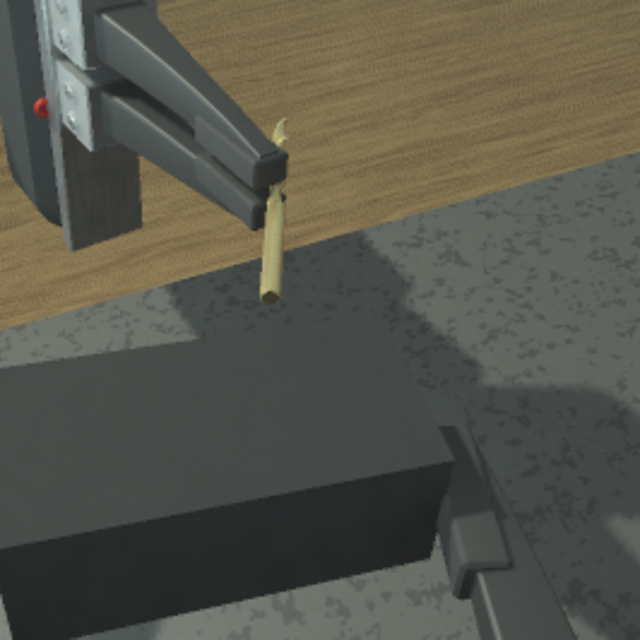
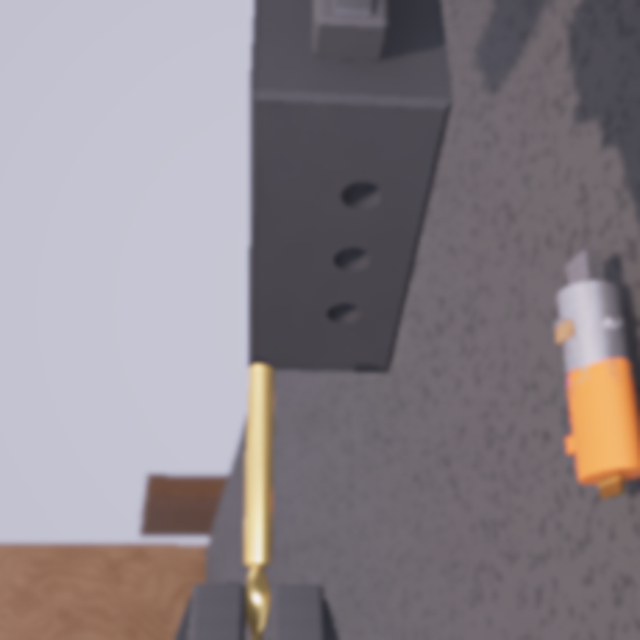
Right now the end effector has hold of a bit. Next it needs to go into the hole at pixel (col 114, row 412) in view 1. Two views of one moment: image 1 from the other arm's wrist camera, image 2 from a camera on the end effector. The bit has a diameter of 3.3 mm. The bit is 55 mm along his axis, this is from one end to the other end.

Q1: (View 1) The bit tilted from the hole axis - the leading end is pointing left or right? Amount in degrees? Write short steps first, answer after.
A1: Leading end at [270, 298]
50 mm back along its center line: [280, 135]
If it were straight, that would be at [211, 133]
The difference has a component of 67.3 px right
At about 4.96 px/mm, that's 67.3 / 4.96 = 13.6 mm
Its back end leans asin(13.6 / 50) = 16° that way, so its leading end points left
=> Left, 16°
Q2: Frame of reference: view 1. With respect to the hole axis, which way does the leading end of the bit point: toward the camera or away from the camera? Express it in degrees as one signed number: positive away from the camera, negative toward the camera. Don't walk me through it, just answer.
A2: -3
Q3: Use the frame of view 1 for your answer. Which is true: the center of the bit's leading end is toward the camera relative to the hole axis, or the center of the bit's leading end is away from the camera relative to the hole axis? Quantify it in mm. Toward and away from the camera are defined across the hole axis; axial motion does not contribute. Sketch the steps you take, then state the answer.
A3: View 1: leading end at [270, 298], hole at [114, 412]
View 2: leading end at [261, 366], hole at [361, 195]
Let g be the gap along the axis, d the offset away from view 1's camera, and s the offset to the right in view 1
s ≈ 26.0 mm
In view 1 it looks 12.8 mm out along the axis: 0.75 g - 0.66 d + 0.09 s = 12.8
In view 2 it looks -13.7 mm across the axis (right is positive): 0.96 d - 0.27 s = -13.7
Solving: g = 7.8 mm, d = -7.0 mm
=> Toward, 7.0 mm
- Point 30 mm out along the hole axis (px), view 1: [98, 279]
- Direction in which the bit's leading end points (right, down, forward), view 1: [-0.02, 0.55, -0.84]
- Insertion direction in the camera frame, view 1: [0.26, 0.55, -0.79]
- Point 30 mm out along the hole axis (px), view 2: [371, 435]
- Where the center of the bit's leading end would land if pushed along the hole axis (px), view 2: [263, 316]
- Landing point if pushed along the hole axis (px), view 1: [283, 333]
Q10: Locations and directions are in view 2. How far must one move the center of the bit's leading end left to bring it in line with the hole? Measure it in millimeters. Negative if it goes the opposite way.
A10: -12.0
